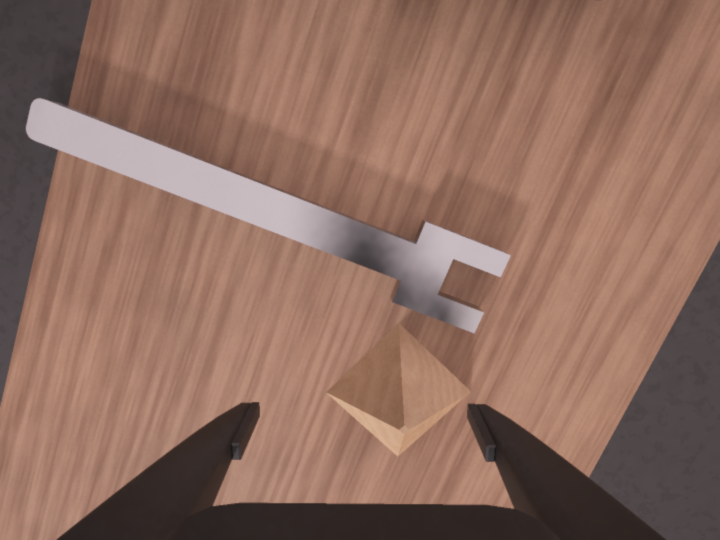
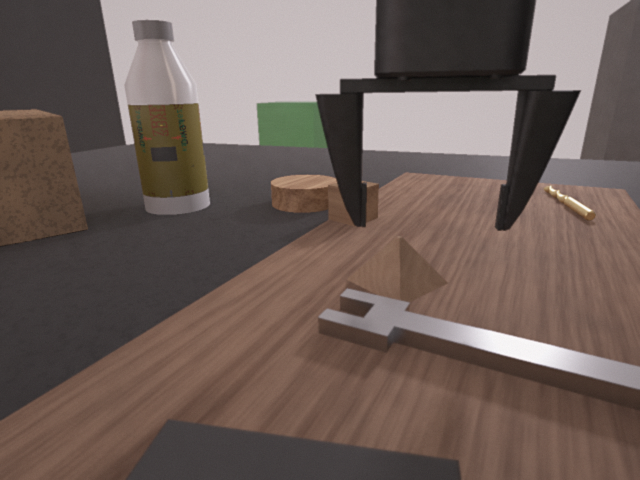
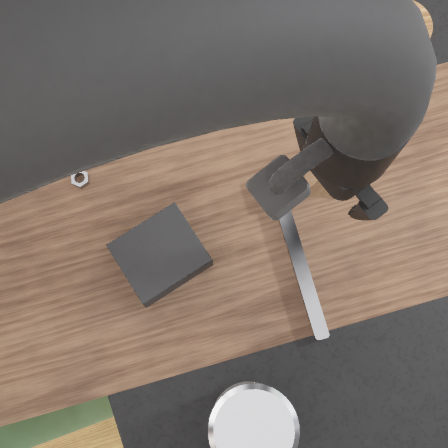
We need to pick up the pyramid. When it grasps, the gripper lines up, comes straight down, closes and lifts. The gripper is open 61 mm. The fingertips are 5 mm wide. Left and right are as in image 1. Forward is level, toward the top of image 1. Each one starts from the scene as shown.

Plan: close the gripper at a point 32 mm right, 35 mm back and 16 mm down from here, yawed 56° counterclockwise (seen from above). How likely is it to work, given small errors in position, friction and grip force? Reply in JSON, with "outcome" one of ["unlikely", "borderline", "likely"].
{"outcome": "unlikely"}

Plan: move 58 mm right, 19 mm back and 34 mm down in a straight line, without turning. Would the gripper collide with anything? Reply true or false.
true
